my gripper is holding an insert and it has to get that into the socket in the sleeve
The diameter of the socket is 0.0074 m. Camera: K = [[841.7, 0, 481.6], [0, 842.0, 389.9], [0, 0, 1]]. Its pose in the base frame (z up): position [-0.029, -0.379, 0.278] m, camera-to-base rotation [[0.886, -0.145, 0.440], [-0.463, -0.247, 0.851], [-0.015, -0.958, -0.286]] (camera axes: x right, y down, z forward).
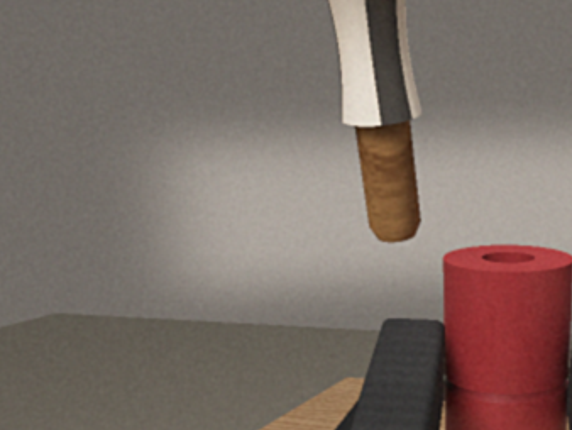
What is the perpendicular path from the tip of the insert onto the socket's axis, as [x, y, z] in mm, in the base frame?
[14.0, -6.0, -0.2]

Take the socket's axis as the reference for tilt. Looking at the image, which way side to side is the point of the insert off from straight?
Right

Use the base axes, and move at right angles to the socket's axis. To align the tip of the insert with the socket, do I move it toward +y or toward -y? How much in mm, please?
6.0 mm -y

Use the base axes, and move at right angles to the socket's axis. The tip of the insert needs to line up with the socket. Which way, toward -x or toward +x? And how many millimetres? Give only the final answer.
14.0 mm +x

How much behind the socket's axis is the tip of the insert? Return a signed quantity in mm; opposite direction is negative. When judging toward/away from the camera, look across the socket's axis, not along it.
-0.7

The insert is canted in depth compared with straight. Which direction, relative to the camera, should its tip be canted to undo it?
Toward the camera

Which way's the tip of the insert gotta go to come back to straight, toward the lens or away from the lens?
Toward
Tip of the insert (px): [396, 235]
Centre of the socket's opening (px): [508, 257]
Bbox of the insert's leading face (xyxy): [377, 228, 415, 242]
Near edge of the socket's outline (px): [510, 263]
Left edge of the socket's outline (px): [481, 257]
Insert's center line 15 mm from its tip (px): [382, 122]
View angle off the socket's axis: 78°
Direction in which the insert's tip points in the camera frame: [0.07, 0.86, 0.51]
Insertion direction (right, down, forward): [0.00, 0.94, 0.35]
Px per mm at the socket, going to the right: 7.3
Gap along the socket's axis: 3.2 mm
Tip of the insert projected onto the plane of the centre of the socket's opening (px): [397, 258]
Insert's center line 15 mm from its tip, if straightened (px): [392, 118]
